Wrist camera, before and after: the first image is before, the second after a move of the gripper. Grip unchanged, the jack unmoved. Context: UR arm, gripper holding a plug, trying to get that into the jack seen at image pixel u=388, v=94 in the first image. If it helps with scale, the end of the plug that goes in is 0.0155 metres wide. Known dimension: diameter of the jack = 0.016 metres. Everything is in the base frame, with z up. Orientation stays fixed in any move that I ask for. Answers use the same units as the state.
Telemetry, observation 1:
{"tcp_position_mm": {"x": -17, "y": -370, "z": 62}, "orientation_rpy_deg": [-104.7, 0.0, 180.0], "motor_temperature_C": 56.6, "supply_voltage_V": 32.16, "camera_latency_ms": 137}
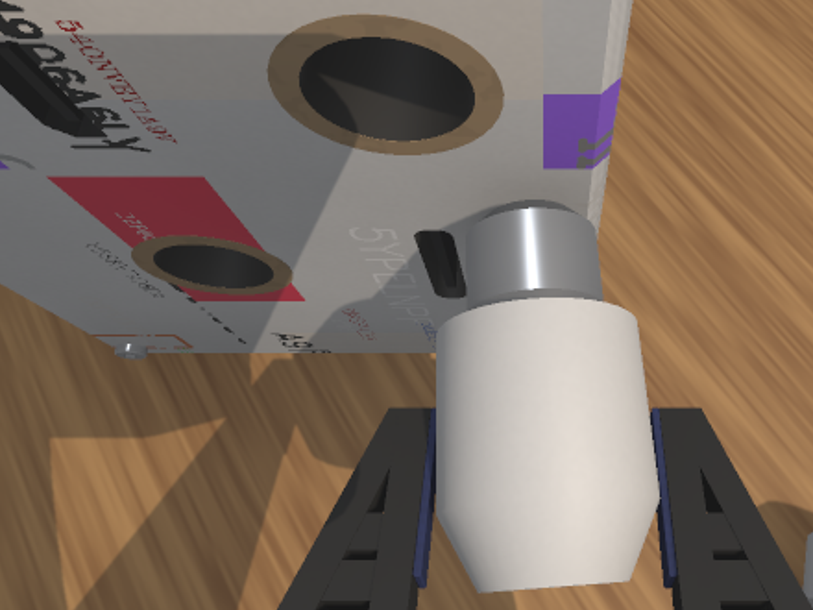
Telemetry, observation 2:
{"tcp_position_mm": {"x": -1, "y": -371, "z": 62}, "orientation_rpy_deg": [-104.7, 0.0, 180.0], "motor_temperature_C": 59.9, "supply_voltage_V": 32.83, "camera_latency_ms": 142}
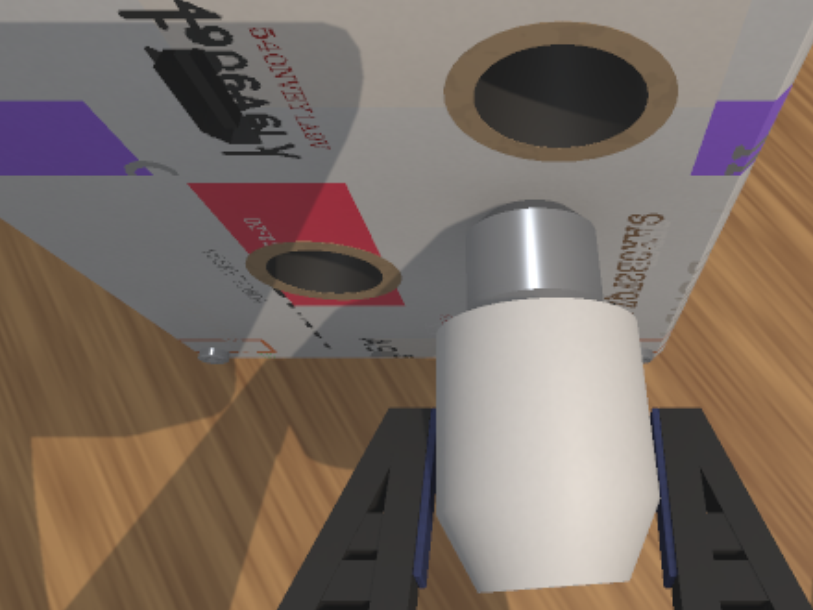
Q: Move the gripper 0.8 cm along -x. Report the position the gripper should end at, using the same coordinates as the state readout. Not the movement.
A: {"x": -9, "y": -371, "z": 62}
